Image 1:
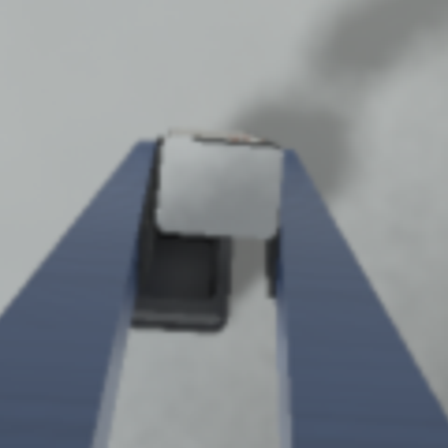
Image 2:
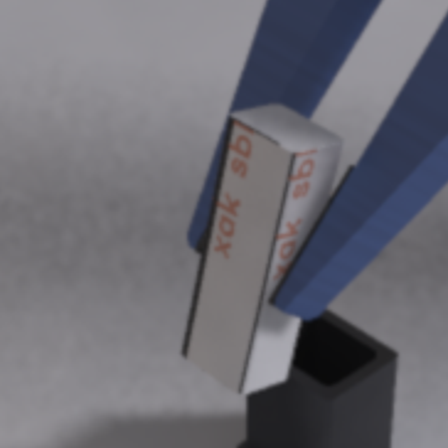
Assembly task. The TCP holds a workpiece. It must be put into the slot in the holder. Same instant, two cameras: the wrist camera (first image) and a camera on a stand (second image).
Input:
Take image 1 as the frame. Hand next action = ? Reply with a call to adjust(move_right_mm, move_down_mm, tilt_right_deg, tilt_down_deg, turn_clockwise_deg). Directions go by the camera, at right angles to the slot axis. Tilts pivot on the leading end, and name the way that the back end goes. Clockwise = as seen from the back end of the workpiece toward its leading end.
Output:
adjust(-6.9, 17.3, 1, -15, 0)
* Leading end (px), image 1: [209, 165]
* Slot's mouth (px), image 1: [170, 258]
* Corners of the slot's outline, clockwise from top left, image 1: [126, 216], [220, 223], [216, 301], [118, 295]
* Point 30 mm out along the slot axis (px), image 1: [174, 237]
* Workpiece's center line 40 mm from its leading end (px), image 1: [217, 181]
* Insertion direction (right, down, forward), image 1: [-0.08, 0.37, 0.92]
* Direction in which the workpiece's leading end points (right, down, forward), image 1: [-0.06, 0.12, 0.99]
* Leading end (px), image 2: [233, 365]
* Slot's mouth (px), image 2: [321, 349]
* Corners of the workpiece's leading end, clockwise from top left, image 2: [177, 352], [227, 335], [289, 378], [239, 396]
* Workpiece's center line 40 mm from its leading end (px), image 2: [275, 174]
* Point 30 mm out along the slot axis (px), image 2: [325, 223]
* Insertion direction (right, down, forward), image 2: [0.08, 0.73, 0.68]
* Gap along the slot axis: 3.0 mm
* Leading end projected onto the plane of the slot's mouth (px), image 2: [233, 377]
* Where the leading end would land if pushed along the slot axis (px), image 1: [208, 168]

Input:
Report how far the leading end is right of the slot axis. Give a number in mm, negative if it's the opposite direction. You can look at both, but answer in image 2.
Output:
-16.7

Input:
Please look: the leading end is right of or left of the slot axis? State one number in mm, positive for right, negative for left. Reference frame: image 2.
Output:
-16.7
